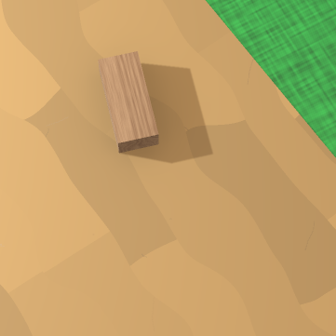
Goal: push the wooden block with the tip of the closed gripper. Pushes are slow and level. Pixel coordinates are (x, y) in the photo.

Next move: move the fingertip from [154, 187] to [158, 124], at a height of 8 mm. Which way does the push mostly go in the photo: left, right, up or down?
up

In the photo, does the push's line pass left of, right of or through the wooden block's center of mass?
Right of it

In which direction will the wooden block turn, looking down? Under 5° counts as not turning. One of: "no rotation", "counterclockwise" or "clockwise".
counterclockwise
